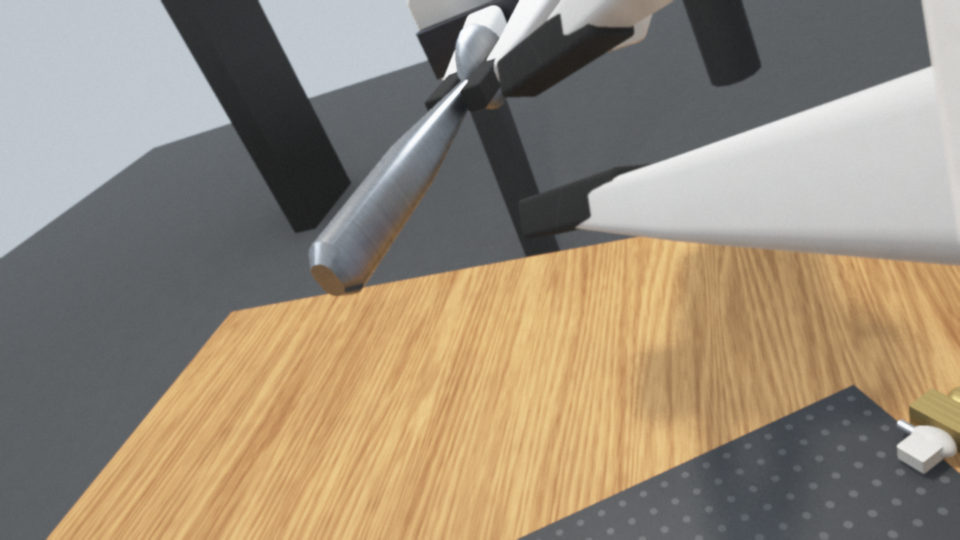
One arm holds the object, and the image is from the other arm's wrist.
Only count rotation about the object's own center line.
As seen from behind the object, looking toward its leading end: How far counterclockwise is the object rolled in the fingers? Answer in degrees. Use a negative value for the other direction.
-8
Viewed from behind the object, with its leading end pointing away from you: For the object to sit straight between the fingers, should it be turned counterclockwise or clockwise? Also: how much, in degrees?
Counterclockwise, 8°
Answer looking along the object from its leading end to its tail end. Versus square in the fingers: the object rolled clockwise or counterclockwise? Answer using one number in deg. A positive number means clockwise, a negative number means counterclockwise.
-8
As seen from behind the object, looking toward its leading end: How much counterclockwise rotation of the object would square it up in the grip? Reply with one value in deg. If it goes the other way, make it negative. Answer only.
8
